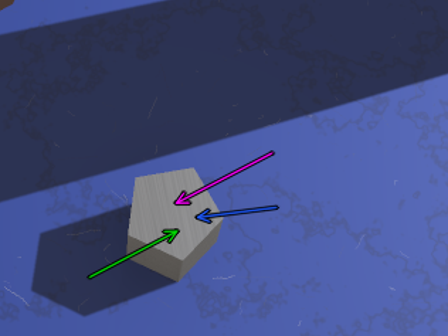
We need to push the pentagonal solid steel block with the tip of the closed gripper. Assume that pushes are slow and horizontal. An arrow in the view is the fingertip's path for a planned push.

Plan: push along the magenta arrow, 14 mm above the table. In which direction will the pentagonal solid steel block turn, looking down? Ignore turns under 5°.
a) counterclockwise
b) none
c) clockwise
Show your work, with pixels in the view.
The push goes from [272, 153] to [176, 203].
In the view, it goes mostly left.
The center of mass is at [170, 223]. Projected to the push's height, it's at [169, 227].
The push's line passes above the center of mass.
Pushing left, above the center of mass, turns it counterclockwise.
Answer: a
